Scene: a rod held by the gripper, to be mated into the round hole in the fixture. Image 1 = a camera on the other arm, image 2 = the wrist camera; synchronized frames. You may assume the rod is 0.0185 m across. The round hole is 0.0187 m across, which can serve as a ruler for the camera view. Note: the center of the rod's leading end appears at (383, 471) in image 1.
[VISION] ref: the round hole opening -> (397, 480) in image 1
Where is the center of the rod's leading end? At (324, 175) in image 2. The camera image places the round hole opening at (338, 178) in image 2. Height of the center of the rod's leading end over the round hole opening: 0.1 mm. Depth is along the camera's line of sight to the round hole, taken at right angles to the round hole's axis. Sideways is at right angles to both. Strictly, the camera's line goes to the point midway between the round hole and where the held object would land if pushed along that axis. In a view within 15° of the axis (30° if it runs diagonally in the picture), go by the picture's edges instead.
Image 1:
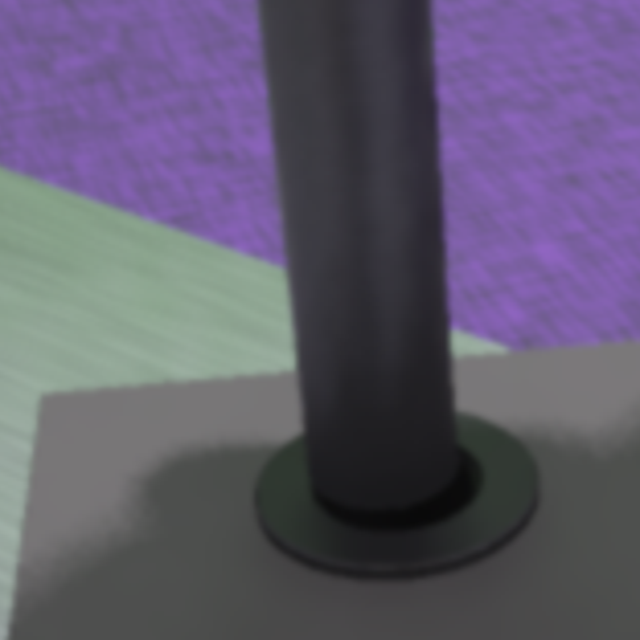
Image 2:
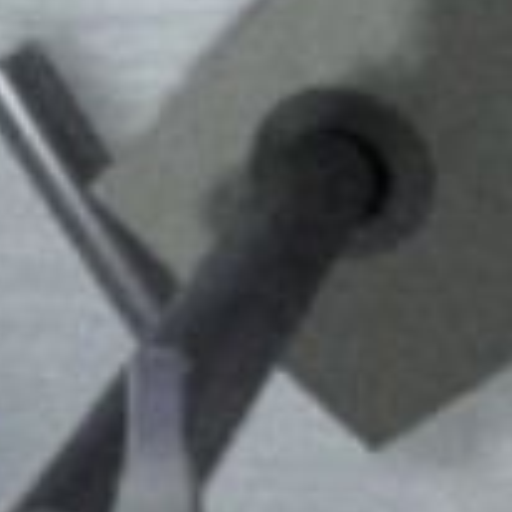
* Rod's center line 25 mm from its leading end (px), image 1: (369, 295)
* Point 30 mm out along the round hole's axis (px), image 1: (380, 266)
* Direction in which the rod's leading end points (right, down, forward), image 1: [0.01, 0.83, 0.55]
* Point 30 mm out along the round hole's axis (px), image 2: (285, 266)
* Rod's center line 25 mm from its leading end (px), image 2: (279, 247)
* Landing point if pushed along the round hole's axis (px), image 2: (324, 175)
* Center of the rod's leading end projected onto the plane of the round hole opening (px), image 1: (383, 472)
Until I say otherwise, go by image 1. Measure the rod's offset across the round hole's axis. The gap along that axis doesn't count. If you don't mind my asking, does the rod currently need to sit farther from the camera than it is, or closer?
closer
